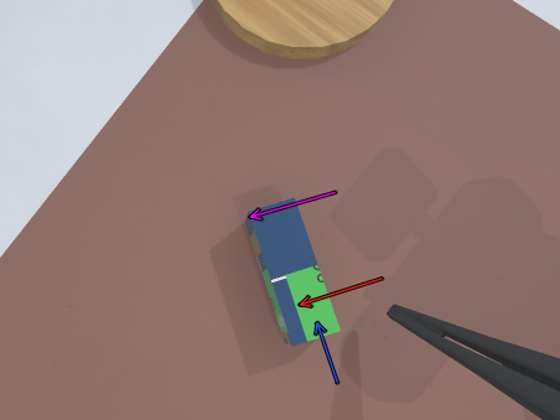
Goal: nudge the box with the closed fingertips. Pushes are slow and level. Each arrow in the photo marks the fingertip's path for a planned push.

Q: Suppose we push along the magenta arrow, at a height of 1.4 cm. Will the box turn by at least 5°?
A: Yes.

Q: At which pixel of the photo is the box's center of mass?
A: [289, 272]

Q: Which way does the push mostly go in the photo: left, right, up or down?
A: left

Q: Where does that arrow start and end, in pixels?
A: From [335, 192] to [250, 216]
